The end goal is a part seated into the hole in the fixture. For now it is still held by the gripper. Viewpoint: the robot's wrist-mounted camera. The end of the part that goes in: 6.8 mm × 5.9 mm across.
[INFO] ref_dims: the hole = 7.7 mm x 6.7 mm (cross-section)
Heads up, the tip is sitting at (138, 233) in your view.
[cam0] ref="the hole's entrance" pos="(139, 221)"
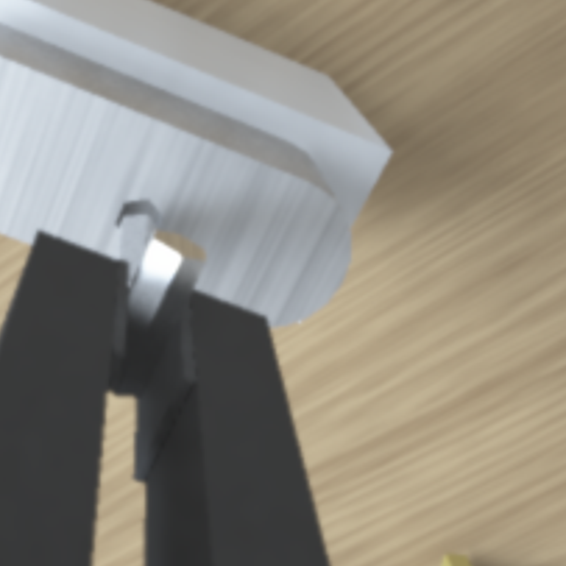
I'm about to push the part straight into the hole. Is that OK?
Yes. It's lined up and straight, so push it straight in.
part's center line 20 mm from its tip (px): (134, 285)
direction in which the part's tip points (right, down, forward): [0.05, -0.46, 0.89]
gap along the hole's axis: 5.8 mm
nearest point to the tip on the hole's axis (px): (138, 233)
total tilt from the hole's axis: 1 deg
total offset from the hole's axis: 0.1 mm
